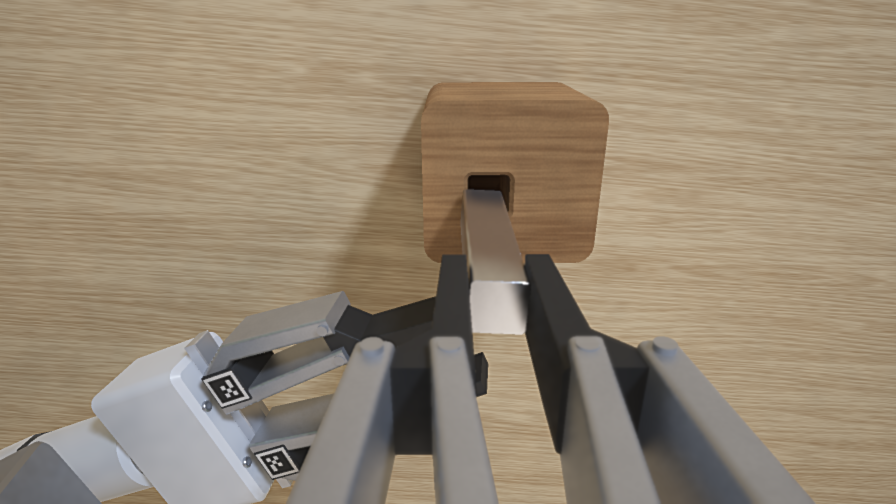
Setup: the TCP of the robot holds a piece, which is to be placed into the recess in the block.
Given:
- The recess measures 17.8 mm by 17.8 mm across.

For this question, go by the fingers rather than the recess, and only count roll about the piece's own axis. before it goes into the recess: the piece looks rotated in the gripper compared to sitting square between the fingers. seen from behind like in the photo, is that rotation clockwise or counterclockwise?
clockwise
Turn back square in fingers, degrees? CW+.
-3°
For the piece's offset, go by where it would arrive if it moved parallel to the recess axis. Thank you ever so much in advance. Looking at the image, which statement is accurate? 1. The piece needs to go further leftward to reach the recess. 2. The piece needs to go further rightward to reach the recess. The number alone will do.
2
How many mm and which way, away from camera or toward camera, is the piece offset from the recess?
3.6 mm away from the camera.
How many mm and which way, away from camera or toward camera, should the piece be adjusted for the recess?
3.6 mm toward the camera.
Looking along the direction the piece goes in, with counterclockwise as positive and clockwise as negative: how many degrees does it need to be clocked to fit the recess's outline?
3°
